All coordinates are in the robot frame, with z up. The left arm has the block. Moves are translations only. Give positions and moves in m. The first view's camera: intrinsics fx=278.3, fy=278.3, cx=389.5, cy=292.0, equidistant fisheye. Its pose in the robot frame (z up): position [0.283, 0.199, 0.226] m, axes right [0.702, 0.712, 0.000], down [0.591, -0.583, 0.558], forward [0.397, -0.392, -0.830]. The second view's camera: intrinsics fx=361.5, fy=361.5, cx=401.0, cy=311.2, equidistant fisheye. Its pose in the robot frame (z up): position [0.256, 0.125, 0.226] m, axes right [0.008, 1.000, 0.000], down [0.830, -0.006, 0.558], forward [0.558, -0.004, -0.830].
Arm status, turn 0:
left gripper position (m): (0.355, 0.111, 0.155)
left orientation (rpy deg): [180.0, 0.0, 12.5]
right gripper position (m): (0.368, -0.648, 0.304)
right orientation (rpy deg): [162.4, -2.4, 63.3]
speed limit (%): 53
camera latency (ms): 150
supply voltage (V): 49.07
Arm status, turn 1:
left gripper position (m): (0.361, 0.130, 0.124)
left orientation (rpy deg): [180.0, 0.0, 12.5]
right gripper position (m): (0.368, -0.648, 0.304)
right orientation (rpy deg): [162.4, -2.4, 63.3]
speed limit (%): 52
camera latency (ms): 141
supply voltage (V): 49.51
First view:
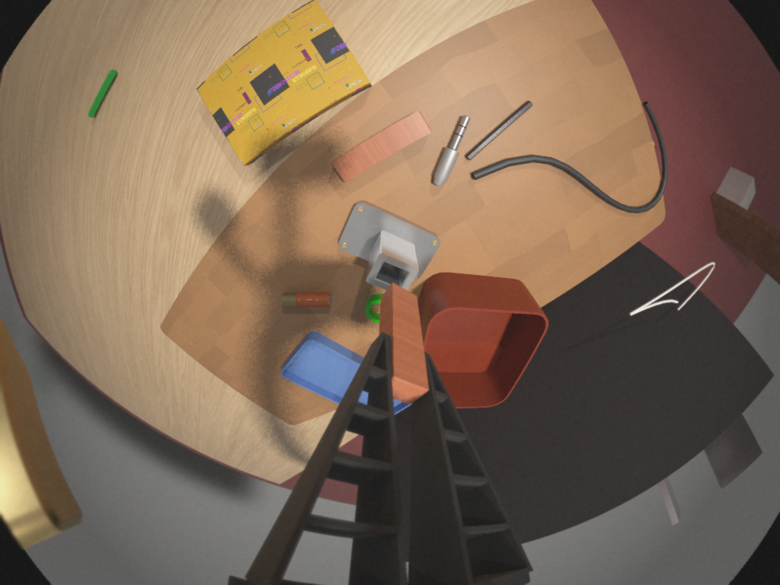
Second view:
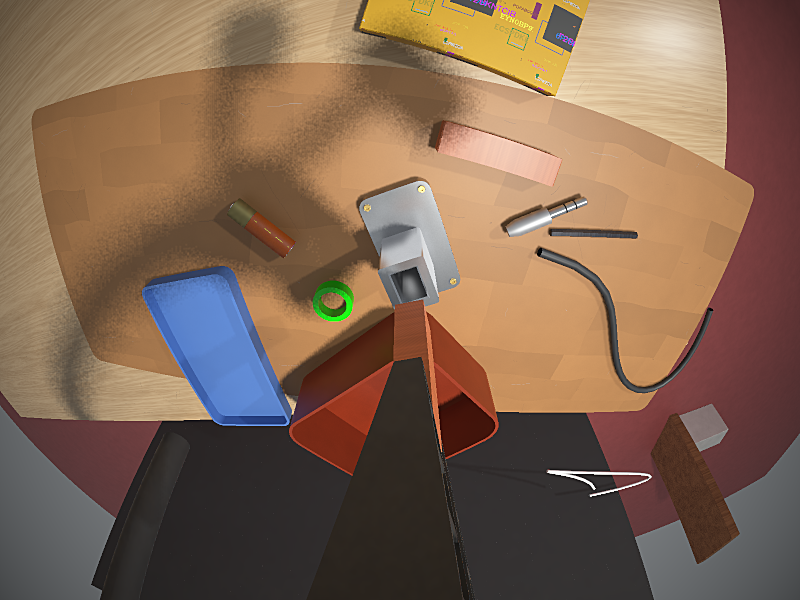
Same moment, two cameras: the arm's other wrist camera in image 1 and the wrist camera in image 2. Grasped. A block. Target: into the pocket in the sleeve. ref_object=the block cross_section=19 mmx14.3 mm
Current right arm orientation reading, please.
[162.4, -2.4, 63.3]
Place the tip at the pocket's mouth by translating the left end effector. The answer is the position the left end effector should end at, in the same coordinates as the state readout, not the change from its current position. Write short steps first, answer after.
Now at (0.361, 0.130, 0.124)
Move by (-0.004, -0.001, -0.023)
x: 0.361 - 0.004 = 0.357
y: 0.130 - 0.001 = 0.129
z: 0.124 - 0.023 = 0.101
So: (0.357, 0.129, 0.101)
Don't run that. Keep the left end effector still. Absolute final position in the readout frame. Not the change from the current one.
(0.361, 0.130, 0.124)
